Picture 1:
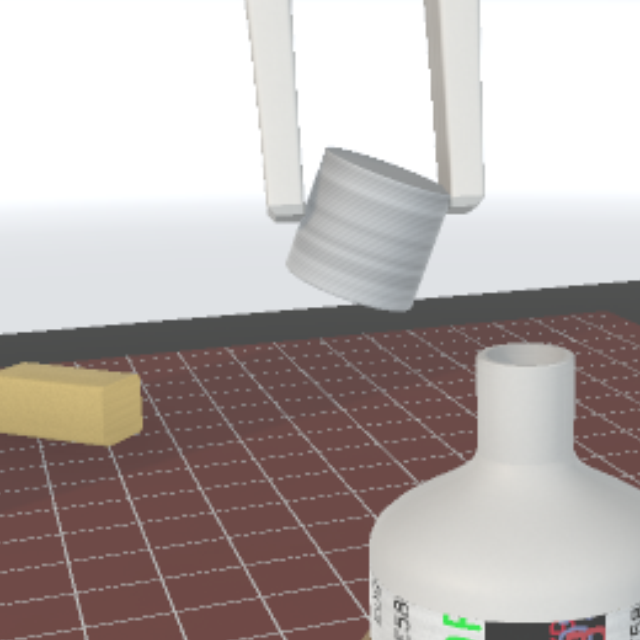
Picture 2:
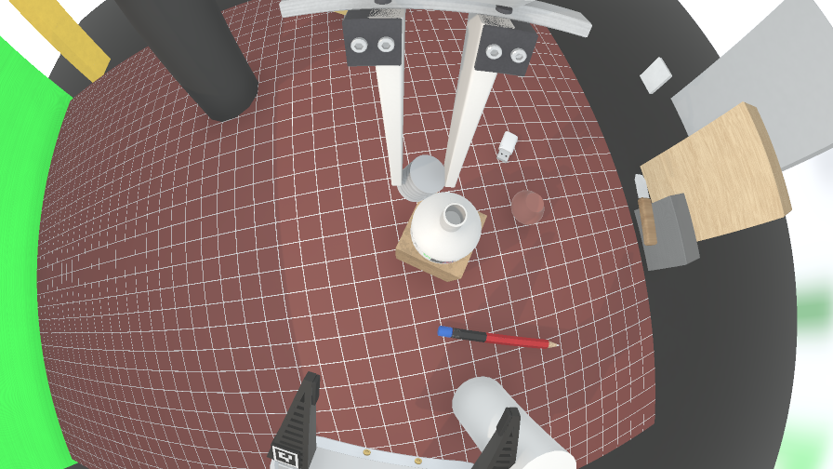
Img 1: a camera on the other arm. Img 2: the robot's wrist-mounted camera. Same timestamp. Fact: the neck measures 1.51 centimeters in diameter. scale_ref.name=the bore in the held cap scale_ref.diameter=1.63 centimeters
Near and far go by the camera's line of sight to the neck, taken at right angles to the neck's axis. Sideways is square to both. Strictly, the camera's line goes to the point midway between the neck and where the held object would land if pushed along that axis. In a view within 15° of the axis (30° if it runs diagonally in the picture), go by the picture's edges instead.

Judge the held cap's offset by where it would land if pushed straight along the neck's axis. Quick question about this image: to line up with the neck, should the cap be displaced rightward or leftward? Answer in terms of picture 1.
It should be displaced rightward.
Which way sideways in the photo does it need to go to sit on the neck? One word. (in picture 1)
right
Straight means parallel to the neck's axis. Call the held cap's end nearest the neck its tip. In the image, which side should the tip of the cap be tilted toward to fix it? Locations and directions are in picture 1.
Right
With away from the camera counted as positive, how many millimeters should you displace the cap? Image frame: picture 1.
-10.9 mm
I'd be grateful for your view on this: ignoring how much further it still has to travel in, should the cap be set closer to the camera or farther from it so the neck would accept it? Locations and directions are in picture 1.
closer
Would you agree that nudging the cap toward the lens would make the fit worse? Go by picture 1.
No
